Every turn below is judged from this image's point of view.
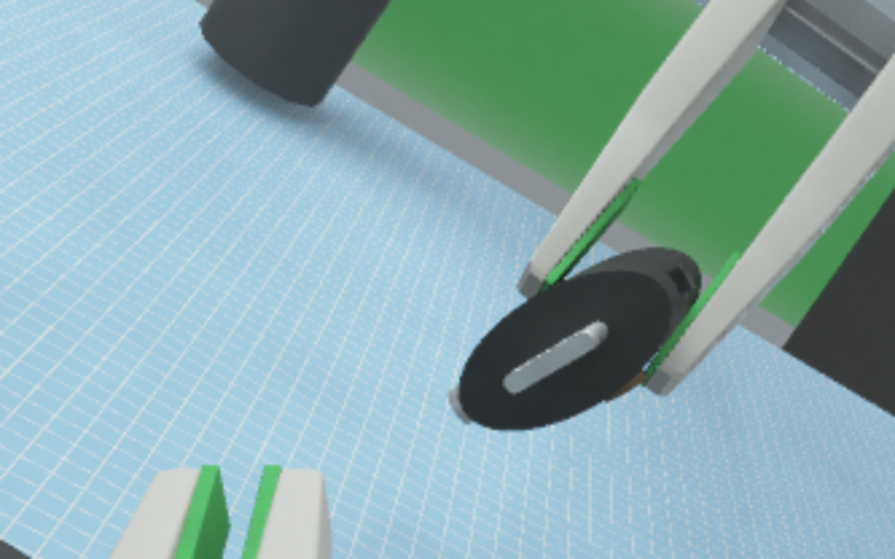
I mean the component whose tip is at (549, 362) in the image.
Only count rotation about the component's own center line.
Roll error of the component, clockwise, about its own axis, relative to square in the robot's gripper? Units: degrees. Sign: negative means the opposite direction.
+23
